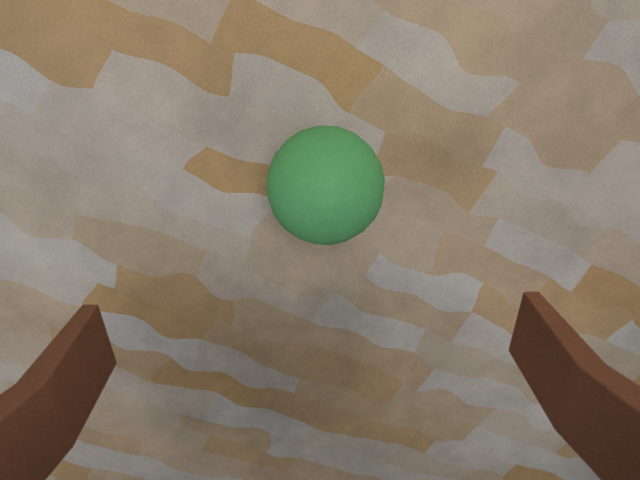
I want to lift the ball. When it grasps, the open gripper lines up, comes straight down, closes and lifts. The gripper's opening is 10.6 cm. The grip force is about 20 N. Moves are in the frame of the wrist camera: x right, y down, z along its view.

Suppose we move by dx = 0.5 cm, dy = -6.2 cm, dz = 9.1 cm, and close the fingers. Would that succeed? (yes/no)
yes

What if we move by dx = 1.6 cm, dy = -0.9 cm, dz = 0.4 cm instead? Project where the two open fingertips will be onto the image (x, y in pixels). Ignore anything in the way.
[173, 296] and [565, 285]

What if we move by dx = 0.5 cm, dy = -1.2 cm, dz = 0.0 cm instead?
[129, 290] and [536, 278]

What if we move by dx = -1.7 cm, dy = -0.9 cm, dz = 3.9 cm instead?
[114, 285] and [417, 277]

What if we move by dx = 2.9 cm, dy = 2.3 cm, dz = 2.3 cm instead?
[237, 394] and [574, 383]
